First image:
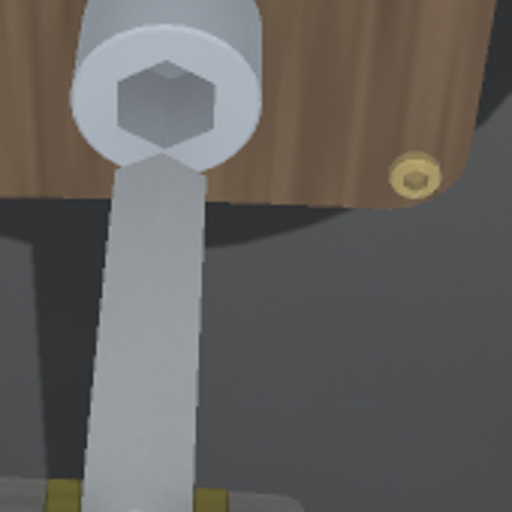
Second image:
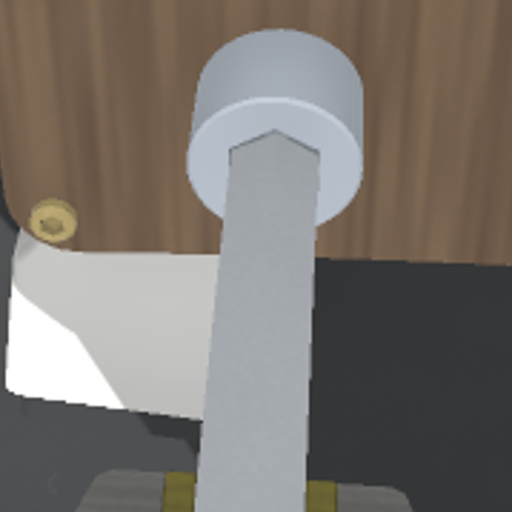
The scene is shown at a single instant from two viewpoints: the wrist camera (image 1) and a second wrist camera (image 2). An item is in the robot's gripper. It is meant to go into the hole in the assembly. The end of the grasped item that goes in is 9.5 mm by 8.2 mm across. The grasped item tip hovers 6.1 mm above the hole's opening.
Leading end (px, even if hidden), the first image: x=159, y=189
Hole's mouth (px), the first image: x=165, y=105
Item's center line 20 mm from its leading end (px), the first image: x=148, y=342
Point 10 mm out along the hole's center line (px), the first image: x=160, y=173
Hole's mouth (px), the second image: x=274, y=170
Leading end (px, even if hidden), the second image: x=273, y=169
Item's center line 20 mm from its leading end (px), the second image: x=262, y=314
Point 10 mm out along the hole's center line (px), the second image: x=269, y=235
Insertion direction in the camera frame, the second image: [-0.01, -0.80, 0.60]
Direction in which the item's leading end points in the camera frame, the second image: [-0.01, -0.80, 0.60]
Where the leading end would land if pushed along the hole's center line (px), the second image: x=277, y=130
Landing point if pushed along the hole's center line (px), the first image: x=162, y=147
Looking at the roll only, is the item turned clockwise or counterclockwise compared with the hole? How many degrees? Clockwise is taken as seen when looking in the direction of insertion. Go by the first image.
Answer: 3.1 degrees clockwise
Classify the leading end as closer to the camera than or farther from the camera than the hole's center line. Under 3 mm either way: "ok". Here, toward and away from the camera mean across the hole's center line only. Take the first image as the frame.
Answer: Farther
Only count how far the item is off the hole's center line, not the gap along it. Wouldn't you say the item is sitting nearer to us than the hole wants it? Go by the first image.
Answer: No
